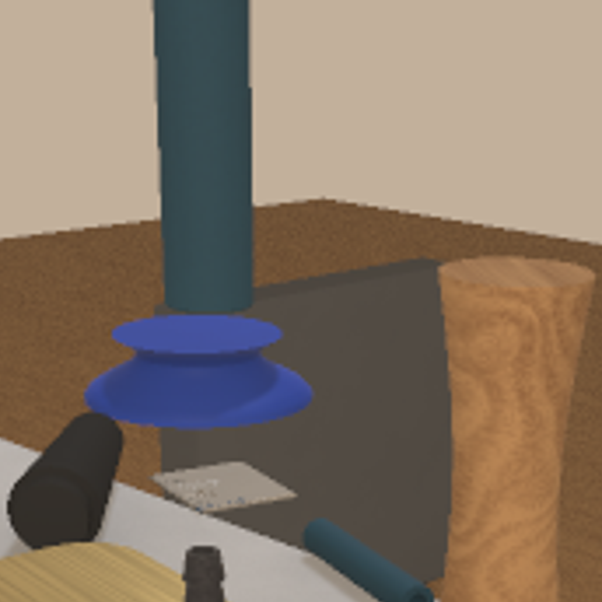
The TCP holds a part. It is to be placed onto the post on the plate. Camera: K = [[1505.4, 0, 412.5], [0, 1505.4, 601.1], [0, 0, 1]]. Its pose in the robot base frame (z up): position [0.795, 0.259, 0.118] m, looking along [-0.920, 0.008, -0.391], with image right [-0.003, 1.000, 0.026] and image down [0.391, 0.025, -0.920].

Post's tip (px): [203, 551]
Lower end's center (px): [209, 305]
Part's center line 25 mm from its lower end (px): [202, 44]
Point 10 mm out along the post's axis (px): [200, 462]
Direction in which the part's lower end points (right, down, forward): [-0.03, 0.92, 0.39]
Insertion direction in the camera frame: [-0.03, 0.92, 0.39]
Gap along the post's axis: 26 mm
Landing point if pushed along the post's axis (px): [216, 546]
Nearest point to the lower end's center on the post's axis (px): [195, 307]
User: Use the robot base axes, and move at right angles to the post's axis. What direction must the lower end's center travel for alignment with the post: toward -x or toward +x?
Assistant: +x
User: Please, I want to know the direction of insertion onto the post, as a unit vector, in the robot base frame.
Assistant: [0.00, 0.00, -1.00]
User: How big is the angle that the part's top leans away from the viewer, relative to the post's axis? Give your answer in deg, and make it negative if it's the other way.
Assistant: 0.0
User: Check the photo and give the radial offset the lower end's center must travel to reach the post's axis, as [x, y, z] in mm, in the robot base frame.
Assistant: [1.5, -1.2, 0.0]
